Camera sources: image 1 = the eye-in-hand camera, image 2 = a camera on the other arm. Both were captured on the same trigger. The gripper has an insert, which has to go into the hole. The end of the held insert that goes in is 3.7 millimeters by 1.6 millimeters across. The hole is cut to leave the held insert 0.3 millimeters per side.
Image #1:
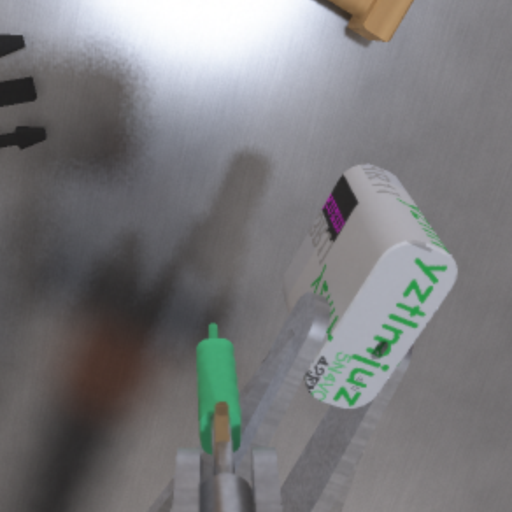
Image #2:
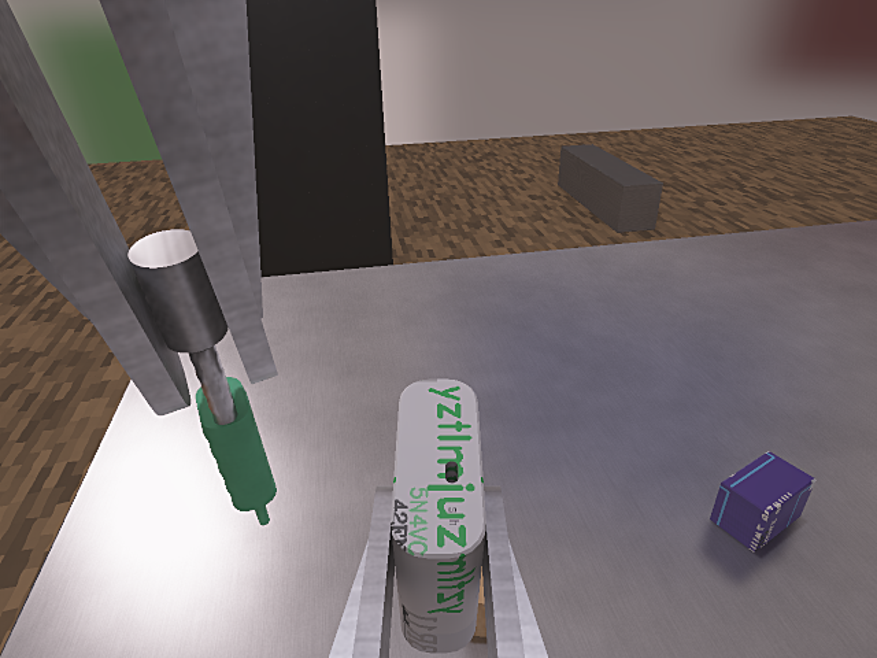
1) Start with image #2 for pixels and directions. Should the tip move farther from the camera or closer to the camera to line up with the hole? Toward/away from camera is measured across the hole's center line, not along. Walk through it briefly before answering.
Image #2: tip at (263, 515), hole at (451, 472)
Image #1: tip at (213, 331), hole at (379, 350)
Let g be the gap along the axis, d the offset away from image #2's camera, and s the offset to the right in image #2
s ≈ -29.5 mm
In image #2 it looks -7.2 mm out along the axis: 0.58 g + 0.79 d + 0.22 s = -7.2
In image #1 it looks -12.7 mm out along the axis: 0.62 g - 0.64 d + 0.46 s = -12.7
Solving: g = 0.3 mm, d = -1.1 mm
Answer: farther

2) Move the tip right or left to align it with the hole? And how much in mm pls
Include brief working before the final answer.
Tip at (263, 515), hole at (451, 472)
Gap along the axis ≈ 0.2 mm
Pushed straight in, it lands at (263, 516)
Its miss has a component of 193.1 px left
Scale that way ≈ 6.55 px/mm
Offset = 193.1 / 6.55 = 29.5 mm
Answer: 29.5 mm right

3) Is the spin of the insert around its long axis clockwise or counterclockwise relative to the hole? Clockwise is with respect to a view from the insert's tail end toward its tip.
counterclockwise
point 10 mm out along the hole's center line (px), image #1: (394, 386)
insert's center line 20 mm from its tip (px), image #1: (218, 408)
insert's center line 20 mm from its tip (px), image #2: (231, 429)
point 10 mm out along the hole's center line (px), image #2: (452, 432)
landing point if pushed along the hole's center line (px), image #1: (213, 331)

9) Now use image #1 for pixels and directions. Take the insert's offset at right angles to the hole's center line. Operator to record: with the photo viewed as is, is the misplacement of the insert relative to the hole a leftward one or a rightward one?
Leftward
